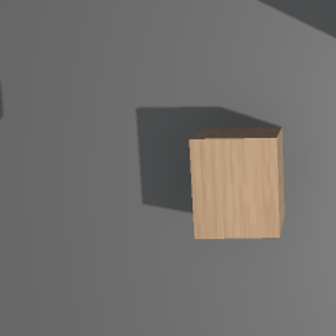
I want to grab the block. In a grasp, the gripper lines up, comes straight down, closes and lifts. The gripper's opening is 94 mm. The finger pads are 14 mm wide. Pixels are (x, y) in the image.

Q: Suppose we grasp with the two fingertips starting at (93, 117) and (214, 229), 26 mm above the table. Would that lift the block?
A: No
